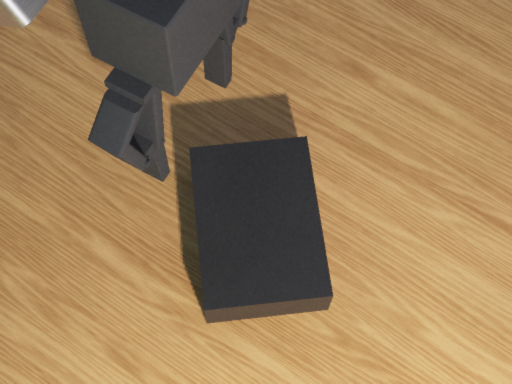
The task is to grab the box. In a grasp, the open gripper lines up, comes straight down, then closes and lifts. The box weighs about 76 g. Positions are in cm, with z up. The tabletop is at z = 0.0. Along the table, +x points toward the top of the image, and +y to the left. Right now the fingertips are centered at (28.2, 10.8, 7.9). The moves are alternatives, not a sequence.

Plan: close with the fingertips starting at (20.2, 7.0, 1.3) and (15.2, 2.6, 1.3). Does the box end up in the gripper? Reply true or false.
false

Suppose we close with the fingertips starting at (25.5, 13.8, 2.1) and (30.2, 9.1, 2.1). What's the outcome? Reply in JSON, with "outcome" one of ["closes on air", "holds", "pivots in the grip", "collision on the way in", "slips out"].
{"outcome": "slips out"}

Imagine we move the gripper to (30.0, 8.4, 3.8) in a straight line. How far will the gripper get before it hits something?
All the way

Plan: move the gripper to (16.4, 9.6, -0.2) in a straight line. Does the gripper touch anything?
Yes

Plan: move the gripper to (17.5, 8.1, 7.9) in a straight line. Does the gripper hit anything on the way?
No.

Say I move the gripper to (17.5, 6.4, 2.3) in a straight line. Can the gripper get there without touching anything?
No.
